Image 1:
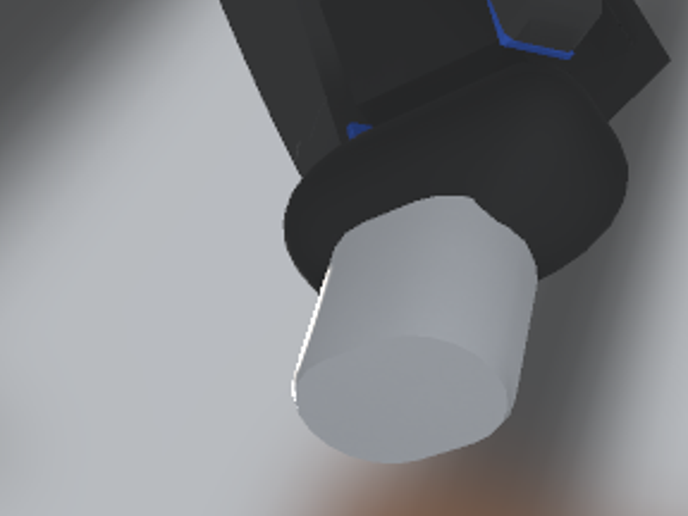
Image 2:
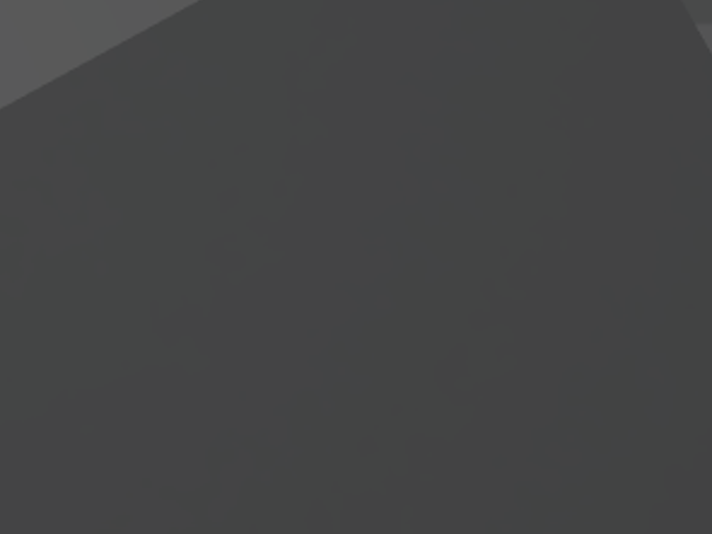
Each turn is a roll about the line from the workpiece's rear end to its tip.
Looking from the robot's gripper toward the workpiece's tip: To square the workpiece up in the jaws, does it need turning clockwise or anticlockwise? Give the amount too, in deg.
28 degrees clockwise
